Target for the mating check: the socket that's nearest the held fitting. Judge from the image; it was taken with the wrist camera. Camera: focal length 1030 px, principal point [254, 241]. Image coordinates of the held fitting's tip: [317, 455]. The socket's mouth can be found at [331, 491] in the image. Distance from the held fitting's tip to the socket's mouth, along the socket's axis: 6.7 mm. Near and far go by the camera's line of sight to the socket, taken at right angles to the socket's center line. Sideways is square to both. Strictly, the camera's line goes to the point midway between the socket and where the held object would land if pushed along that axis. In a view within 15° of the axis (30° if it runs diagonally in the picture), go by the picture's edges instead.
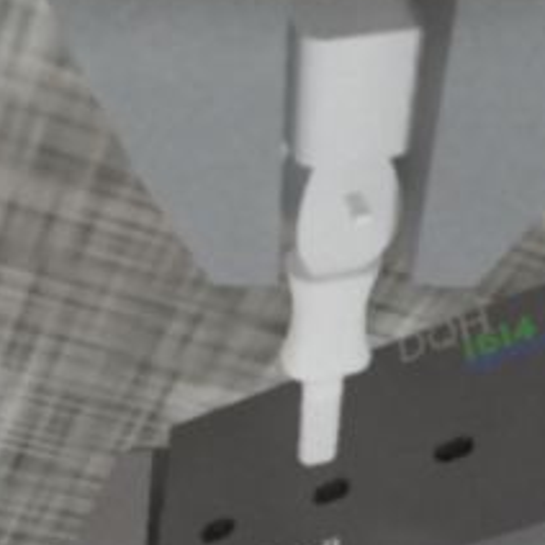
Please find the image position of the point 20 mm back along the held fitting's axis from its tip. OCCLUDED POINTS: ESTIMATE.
[329, 308]
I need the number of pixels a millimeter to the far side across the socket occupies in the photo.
7.1
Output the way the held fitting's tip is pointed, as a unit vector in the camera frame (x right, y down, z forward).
[-0.01, 0.77, 0.64]
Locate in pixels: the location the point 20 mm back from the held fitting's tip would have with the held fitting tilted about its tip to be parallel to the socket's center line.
[215, 325]
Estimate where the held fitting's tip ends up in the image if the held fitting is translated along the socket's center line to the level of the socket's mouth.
[346, 492]
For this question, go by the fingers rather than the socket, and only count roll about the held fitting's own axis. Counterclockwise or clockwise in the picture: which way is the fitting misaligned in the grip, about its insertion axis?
counterclockwise
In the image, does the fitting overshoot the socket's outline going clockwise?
No.
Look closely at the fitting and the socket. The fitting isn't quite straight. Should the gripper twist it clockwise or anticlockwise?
clockwise
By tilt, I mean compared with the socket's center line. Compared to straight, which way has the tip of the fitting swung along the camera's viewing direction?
Away from the camera
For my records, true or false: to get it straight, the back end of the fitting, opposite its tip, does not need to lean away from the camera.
False
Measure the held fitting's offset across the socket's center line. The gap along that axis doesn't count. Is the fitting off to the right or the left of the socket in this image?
The right
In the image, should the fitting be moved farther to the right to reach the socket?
No
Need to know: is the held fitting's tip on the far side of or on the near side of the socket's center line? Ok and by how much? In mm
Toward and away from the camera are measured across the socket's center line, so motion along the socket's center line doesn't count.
Near side, 2 mm
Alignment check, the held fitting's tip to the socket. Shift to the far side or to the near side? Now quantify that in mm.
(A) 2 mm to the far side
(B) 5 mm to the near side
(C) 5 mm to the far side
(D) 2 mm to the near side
A
